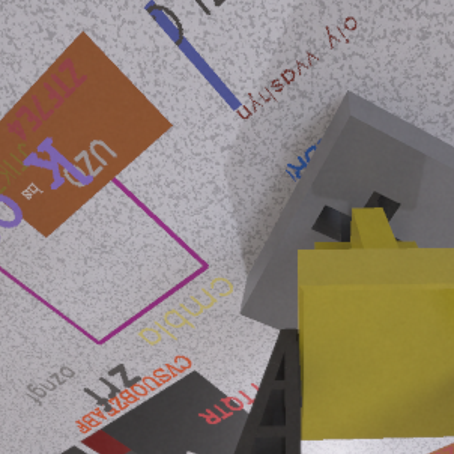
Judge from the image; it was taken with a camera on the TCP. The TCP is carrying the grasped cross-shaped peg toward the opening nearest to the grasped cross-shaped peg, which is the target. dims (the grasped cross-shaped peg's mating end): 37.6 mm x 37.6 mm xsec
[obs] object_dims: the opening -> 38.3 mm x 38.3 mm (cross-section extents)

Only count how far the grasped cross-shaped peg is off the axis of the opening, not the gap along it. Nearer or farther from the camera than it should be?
farther

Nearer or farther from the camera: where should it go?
nearer

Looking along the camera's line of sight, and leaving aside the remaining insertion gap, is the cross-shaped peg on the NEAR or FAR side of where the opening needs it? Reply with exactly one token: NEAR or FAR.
FAR

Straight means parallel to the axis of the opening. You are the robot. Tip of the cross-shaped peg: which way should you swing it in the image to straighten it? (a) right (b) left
a

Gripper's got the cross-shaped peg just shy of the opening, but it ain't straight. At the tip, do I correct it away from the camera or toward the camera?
Toward

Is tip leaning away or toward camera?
away

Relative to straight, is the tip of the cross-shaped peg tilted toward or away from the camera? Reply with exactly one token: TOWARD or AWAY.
AWAY

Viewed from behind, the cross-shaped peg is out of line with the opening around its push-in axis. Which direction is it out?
Counterclockwise
